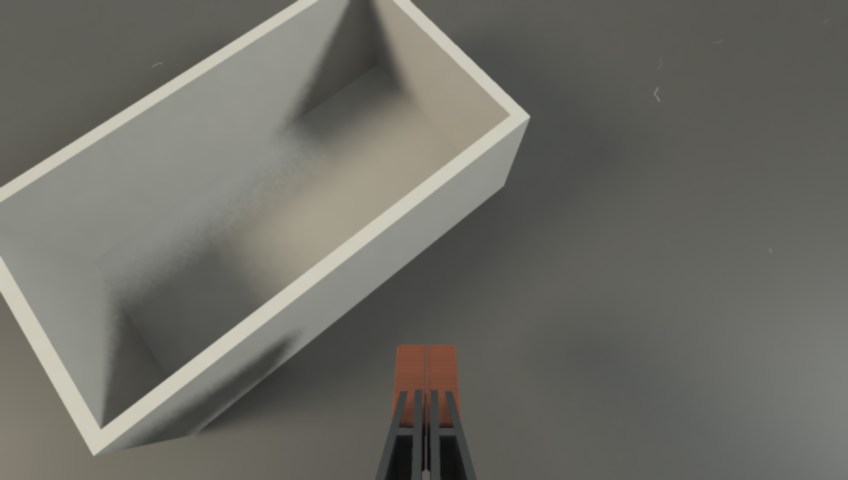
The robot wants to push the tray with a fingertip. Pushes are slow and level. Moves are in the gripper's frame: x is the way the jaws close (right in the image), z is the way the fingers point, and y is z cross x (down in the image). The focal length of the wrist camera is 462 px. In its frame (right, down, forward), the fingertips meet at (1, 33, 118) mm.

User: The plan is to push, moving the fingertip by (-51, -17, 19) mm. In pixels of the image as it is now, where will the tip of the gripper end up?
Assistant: (241, 271)

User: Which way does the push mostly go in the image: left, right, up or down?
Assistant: left

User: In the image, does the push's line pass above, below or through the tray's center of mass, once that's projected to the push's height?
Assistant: Below it

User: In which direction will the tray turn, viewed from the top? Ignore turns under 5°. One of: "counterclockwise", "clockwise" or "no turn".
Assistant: clockwise
